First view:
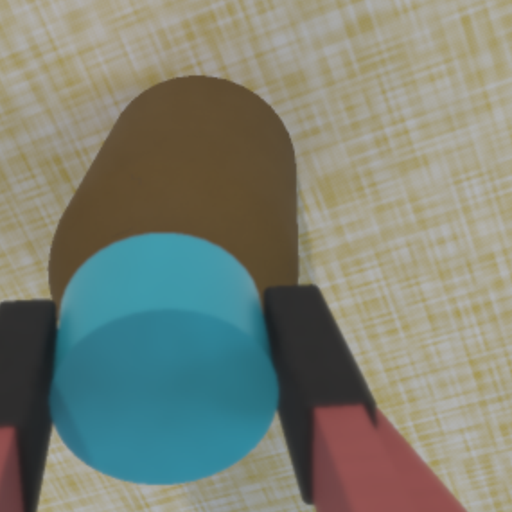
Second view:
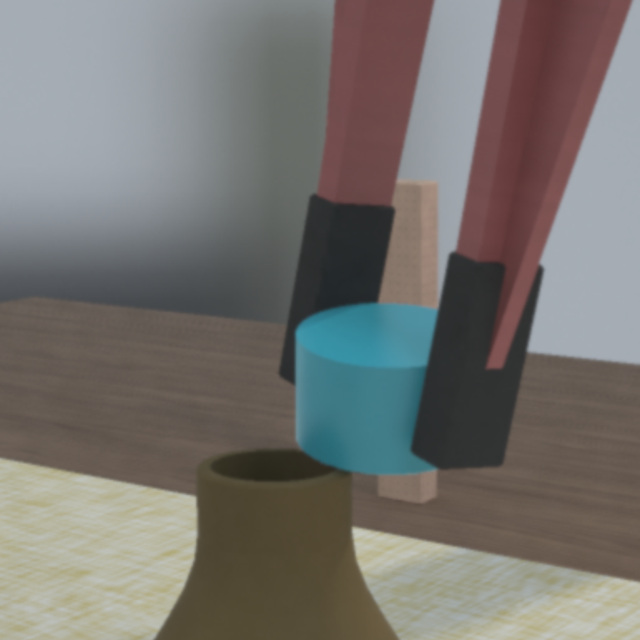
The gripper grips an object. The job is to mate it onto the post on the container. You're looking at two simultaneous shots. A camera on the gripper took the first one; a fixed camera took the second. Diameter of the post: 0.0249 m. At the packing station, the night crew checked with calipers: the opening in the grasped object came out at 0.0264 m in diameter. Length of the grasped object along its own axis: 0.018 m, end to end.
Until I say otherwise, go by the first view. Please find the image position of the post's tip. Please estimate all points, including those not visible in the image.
(139, 408)
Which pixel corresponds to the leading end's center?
(161, 317)
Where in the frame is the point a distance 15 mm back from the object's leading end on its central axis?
(164, 387)
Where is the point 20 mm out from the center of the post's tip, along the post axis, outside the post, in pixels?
(116, 500)
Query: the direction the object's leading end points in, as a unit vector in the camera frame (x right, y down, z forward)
[-0.07, -0.46, 0.89]
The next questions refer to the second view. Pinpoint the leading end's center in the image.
(385, 437)
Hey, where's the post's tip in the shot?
(274, 465)
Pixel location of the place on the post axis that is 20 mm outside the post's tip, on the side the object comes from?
(272, 341)
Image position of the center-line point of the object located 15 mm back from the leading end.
(387, 350)
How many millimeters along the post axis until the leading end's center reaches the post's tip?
3 mm
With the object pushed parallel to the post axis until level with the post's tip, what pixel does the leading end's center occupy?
(385, 455)
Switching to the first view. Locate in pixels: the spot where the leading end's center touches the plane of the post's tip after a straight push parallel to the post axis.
(163, 307)
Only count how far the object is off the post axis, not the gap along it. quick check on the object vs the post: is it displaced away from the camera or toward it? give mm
toward the camera, 19 mm
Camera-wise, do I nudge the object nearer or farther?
farther
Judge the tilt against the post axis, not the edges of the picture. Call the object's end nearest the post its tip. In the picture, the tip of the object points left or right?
left
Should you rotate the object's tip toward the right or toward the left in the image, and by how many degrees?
Toward the right, 10°
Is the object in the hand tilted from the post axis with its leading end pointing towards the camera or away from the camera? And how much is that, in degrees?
Towards, 3°
